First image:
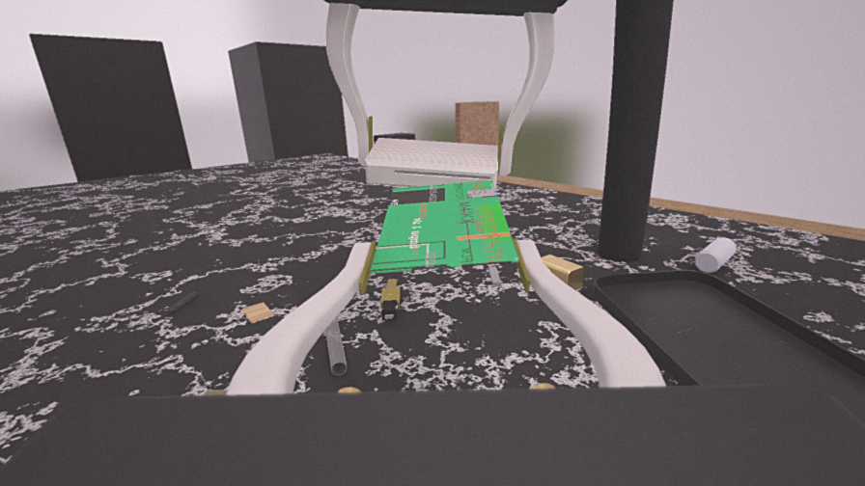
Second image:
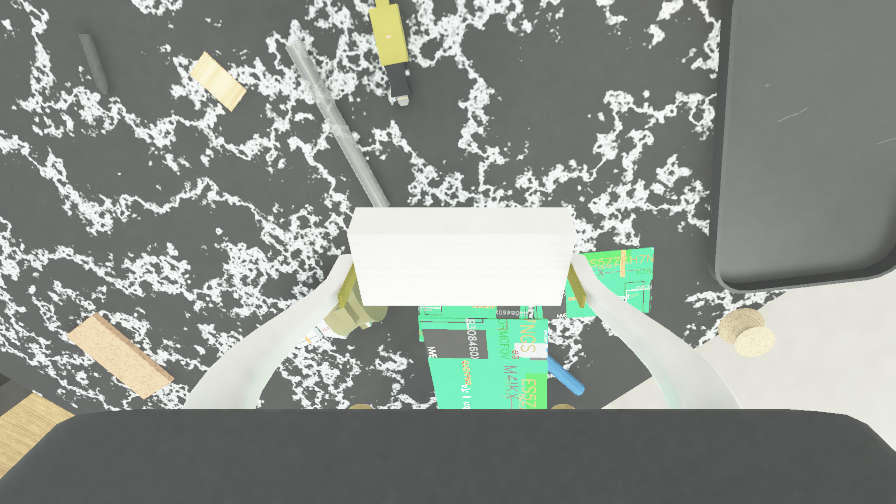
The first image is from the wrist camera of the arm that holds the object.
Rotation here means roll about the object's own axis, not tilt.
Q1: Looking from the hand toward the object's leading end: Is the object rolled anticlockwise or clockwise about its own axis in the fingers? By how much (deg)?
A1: Anticlockwise, 4.0°
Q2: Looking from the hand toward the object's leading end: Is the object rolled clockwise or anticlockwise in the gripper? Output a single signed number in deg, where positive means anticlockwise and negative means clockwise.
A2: 4.0
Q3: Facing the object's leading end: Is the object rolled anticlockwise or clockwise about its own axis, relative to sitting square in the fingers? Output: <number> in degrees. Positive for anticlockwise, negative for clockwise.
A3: -4.0
